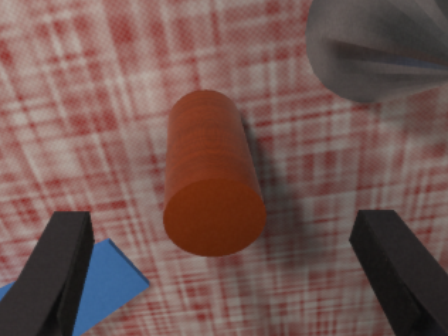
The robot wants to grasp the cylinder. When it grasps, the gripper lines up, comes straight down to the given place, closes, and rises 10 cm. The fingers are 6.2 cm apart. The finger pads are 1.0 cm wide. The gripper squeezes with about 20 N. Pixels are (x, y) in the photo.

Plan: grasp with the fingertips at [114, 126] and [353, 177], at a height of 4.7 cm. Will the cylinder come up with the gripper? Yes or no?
No
